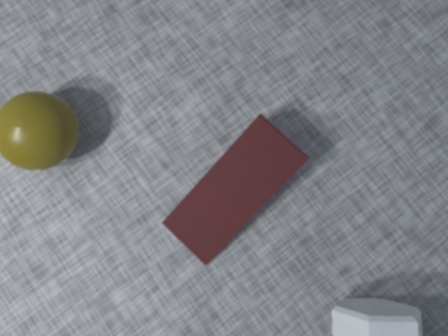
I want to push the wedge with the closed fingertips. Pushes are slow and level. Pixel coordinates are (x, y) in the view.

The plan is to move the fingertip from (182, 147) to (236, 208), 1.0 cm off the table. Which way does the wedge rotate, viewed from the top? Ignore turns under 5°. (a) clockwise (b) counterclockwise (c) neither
b
